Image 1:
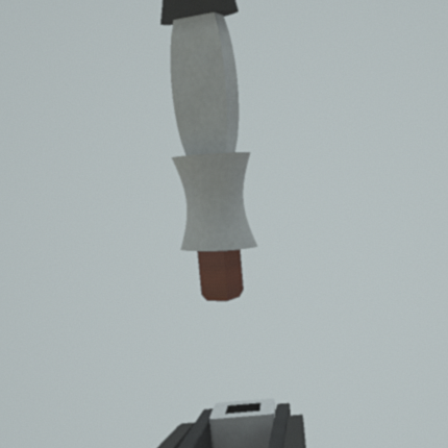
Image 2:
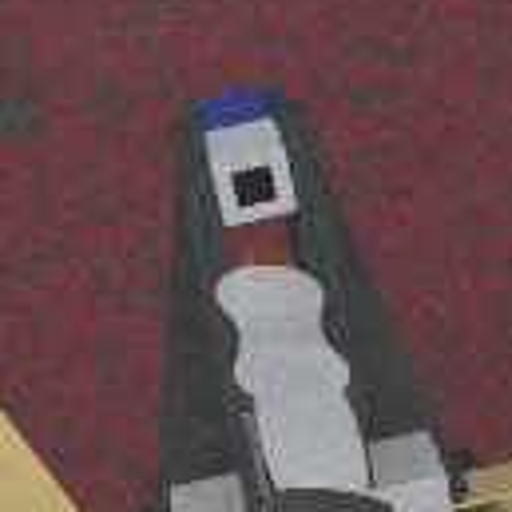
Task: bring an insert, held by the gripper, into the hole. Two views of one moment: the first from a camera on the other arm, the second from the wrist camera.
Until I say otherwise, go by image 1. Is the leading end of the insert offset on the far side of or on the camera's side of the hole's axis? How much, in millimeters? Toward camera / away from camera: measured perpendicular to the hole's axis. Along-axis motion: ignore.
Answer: 0.3 mm to the far side
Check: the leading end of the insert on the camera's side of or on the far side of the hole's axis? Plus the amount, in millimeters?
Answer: 0.3 mm to the far side
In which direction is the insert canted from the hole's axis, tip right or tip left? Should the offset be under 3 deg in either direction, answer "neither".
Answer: neither
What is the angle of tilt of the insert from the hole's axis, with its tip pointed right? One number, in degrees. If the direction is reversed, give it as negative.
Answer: 0
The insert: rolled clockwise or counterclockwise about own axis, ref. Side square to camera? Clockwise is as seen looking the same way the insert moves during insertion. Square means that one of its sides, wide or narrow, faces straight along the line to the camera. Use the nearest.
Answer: clockwise
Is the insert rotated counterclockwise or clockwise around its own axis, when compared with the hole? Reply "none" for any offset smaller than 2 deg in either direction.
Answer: clockwise
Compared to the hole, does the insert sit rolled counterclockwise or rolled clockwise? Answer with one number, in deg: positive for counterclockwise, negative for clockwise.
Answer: -29
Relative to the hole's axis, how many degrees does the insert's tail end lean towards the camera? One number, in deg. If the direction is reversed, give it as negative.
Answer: 5
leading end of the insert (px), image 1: [223, 299]
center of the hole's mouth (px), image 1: [243, 408]
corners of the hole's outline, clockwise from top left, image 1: [227, 405], [261, 402], [260, 411], [224, 414]
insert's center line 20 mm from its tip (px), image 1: [213, 182]
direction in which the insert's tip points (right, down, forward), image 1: [0.06, 0.98, 0.18]
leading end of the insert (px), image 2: [259, 256]
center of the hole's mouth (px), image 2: [254, 186]
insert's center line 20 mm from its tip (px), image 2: [285, 349]
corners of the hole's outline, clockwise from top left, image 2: [229, 173], [270, 163], [278, 199], [238, 209]
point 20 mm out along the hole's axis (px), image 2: [274, 255]
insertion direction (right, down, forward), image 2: [-0.20, -0.52, 0.83]
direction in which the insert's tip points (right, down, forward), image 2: [-0.21, -0.59, 0.78]
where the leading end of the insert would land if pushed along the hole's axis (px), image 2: [241, 189]
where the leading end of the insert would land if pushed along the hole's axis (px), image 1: [232, 408]
